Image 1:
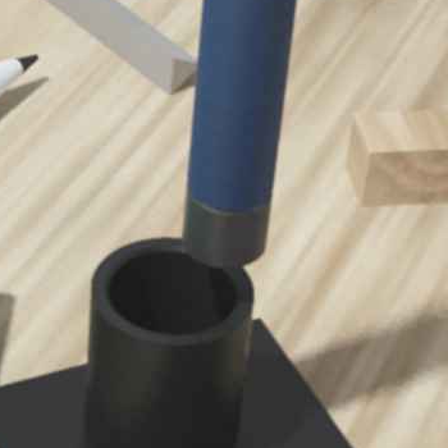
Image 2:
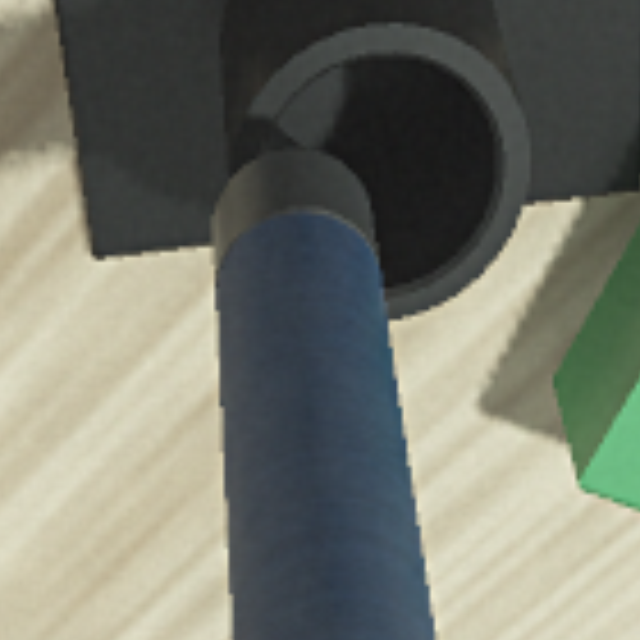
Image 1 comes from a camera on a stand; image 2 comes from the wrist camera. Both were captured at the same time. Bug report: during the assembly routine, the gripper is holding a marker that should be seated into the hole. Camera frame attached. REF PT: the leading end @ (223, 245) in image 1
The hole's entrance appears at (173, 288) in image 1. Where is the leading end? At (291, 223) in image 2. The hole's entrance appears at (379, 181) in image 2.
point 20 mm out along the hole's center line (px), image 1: (181, 193)
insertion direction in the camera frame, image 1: [-0.09, 0.81, 0.57]
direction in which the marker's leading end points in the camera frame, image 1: [-0.09, 0.81, 0.57]
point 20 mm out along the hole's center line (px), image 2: (396, 287)
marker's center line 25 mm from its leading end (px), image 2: (305, 366)
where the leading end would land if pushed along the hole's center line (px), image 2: (287, 184)
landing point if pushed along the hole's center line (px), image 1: (219, 280)

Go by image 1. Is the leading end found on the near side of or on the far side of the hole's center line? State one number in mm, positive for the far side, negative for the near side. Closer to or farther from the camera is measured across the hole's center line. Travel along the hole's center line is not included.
+3.3

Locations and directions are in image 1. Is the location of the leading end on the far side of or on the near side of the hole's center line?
far side

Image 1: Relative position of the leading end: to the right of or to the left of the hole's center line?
right

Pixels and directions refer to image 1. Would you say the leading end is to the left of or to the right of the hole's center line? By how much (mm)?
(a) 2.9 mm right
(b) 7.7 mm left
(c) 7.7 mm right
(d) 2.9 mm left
c
